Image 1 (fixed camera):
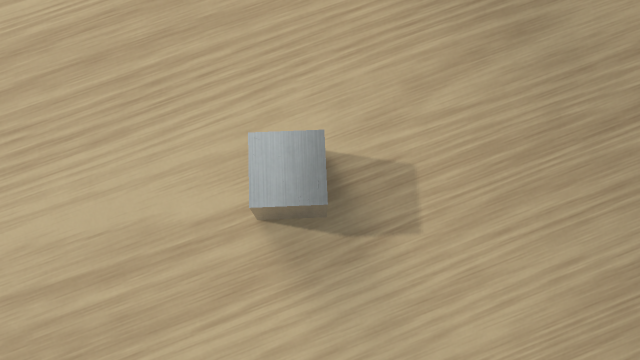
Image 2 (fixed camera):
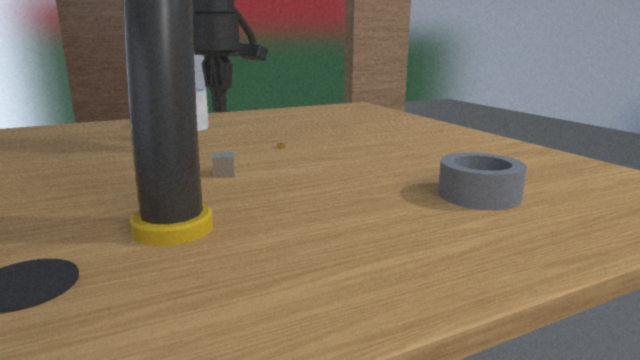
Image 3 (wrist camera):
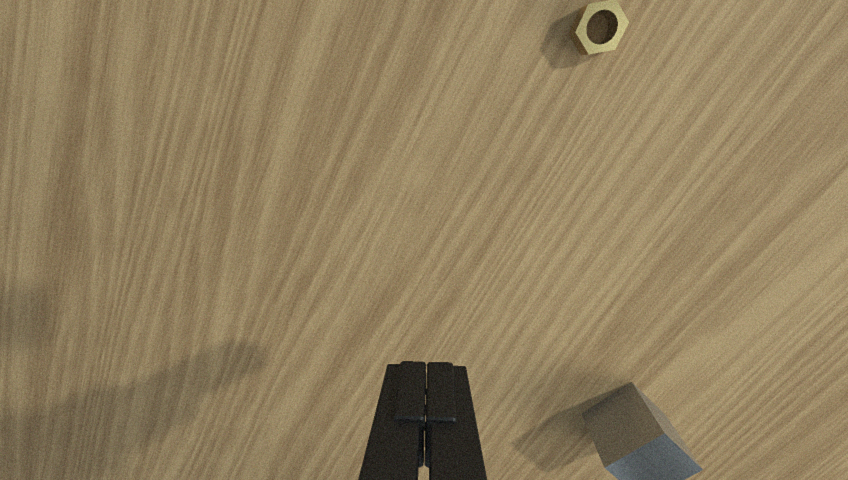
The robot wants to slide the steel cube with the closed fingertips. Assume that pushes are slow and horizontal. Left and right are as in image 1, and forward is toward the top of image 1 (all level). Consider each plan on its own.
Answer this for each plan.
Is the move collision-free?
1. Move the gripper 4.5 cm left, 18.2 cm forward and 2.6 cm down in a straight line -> Yes
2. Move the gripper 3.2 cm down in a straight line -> Yes
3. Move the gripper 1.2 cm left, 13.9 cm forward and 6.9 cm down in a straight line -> No
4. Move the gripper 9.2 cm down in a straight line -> No
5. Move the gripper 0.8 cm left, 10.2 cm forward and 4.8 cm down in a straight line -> Yes
